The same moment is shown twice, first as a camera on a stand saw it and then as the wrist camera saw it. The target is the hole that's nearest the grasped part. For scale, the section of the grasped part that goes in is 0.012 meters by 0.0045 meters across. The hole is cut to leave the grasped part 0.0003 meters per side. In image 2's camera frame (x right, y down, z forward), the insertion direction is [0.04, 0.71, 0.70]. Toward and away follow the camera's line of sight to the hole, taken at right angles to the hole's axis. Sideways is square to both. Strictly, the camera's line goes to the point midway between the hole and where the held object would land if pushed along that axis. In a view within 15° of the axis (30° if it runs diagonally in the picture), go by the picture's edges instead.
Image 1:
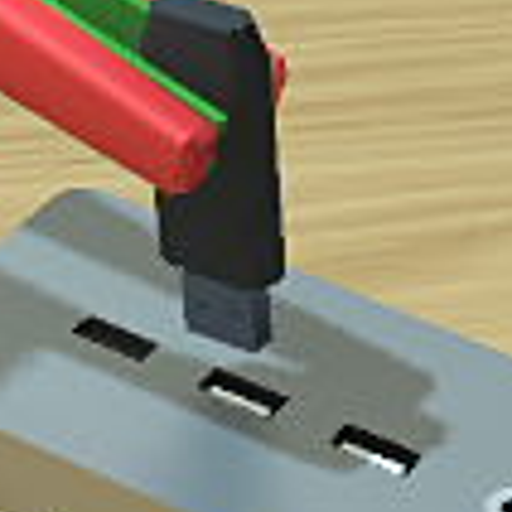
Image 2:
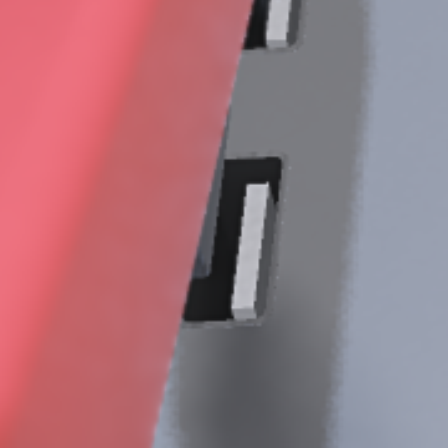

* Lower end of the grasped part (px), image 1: [229, 335]
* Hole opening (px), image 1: [243, 392]
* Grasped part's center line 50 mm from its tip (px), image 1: [202, 28]
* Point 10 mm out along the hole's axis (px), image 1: [244, 338]
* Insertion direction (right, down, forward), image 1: [-0.04, 0.80, 0.60]
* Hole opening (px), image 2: [233, 237]
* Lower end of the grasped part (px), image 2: [183, 193]
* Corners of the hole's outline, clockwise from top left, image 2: [204, 161], [283, 156], [264, 318], [180, 323]
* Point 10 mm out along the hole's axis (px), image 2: [202, 134]
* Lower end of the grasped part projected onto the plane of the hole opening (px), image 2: [211, 279]
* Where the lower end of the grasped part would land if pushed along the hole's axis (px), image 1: [228, 380]
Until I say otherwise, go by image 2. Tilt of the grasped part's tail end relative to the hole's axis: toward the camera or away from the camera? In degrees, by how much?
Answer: Toward, 5°
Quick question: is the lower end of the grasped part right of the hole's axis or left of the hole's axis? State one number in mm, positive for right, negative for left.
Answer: -2.0
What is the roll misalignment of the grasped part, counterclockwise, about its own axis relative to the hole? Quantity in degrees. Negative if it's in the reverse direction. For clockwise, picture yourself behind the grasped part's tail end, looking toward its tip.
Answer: -1
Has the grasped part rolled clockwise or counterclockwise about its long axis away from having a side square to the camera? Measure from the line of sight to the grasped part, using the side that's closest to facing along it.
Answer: Clockwise
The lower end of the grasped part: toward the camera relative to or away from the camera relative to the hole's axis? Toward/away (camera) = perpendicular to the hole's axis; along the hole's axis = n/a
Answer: Toward
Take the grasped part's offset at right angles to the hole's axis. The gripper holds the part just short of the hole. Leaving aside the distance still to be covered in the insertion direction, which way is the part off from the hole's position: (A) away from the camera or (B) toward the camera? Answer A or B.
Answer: B
